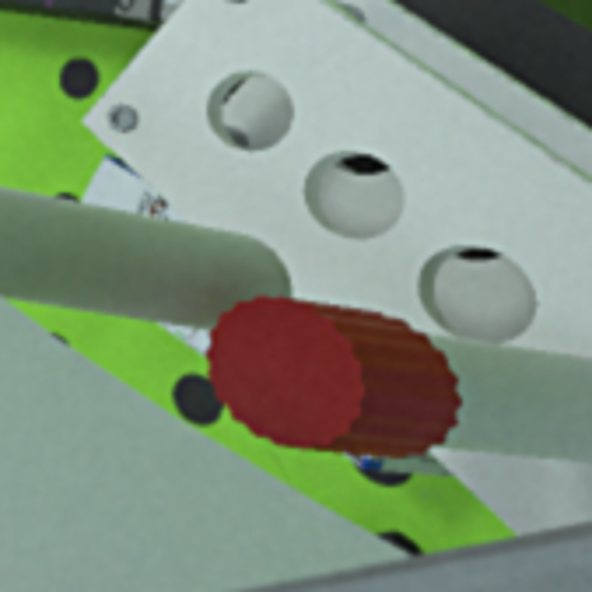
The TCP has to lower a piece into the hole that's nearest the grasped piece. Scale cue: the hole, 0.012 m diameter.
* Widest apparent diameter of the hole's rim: 123 px
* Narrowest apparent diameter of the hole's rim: 94 px
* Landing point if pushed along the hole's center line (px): [466, 320]
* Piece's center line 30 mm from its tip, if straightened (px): [56, 255]
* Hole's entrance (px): [475, 294]
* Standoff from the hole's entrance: 43 mm
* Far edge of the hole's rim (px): [417, 285]
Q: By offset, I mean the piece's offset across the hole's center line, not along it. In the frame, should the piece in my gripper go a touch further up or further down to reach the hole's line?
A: up
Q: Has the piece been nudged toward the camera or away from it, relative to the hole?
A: Away from it
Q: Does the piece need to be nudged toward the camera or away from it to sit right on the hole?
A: Toward it
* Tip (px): [242, 284]
